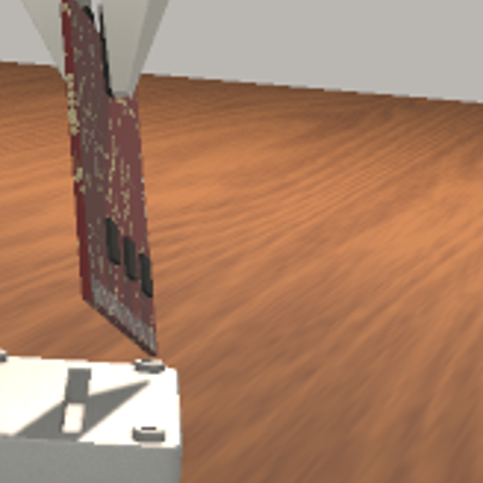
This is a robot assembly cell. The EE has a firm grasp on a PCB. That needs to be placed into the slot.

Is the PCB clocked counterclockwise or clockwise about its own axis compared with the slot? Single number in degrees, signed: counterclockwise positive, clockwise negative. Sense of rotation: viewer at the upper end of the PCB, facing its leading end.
-11

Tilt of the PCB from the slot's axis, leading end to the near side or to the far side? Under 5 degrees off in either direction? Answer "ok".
near side

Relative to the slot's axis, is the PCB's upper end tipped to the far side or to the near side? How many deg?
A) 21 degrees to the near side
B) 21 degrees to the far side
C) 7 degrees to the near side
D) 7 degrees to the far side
B

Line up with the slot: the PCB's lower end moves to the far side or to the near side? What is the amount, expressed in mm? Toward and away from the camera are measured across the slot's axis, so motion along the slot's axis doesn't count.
Unclear from this view: somewhere between 8.0 mm to the near side and 4.0 mm to the far side. A closer look or another angle would help.

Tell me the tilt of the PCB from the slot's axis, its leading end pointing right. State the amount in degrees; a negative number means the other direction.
8
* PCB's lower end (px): [122, 329]
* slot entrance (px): [75, 397]
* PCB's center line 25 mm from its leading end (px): [111, 188]
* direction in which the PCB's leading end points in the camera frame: [0.08, 0.98, -0.19]
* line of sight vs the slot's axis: 79 degrees
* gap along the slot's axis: 12.6 mm
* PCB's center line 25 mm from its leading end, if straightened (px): [132, 184]
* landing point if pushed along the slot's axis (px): [117, 401]
